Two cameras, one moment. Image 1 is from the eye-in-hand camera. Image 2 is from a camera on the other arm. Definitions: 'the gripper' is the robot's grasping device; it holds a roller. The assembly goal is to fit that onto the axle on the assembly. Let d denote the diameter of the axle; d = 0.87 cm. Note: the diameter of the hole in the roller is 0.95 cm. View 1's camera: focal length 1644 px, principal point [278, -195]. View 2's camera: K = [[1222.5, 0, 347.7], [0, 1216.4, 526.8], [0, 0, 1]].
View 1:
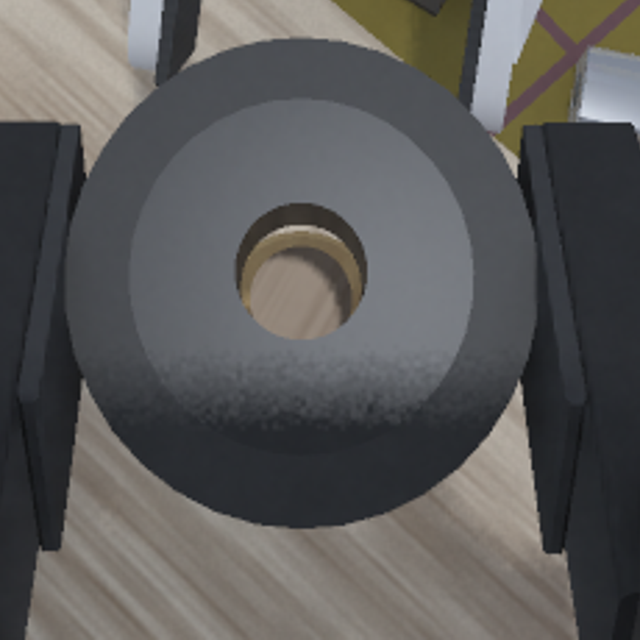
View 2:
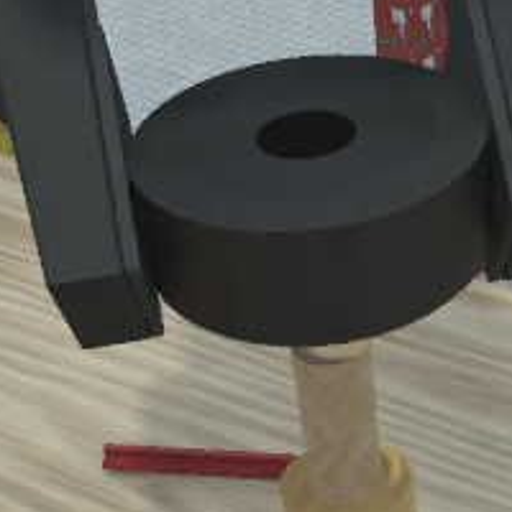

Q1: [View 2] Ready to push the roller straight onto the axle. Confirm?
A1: Yes. It's lined up and straight, so guide it straight on.
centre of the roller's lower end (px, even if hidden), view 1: [301, 286]
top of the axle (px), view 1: [301, 298]
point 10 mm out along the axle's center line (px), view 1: [301, 288]
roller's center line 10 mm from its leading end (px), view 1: [301, 274]
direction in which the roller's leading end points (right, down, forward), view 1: [0.01, 0.36, 0.93]
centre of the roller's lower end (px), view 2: [319, 250]
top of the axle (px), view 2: [330, 340]
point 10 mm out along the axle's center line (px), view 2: [320, 261]
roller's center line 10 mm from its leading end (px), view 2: [309, 160]
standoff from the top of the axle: 11.2 mm
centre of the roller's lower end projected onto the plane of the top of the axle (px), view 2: [330, 340]
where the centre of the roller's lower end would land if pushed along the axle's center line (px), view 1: [301, 298]
